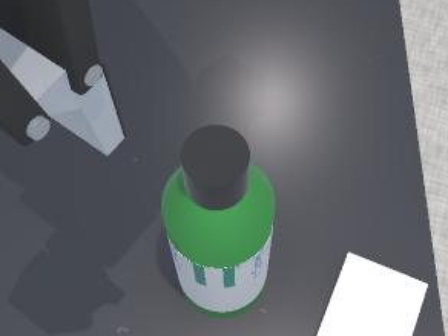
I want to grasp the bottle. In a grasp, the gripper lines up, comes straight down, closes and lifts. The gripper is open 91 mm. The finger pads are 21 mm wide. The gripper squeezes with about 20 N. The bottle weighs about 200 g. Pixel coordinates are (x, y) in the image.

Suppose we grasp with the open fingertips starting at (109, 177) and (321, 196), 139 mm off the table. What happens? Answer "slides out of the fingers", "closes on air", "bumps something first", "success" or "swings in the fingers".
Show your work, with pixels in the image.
Way in: clear.
The fingers overlap it by 21 mm from their tips.
Width at the pads: 27 mm
Once gripped, the pads press on it head-on.
Weight: about 200 g
Center of mass: (220, 236), 5 mm horizontally from the middle of where it's gripped
The pads can hold that.
Answer: success
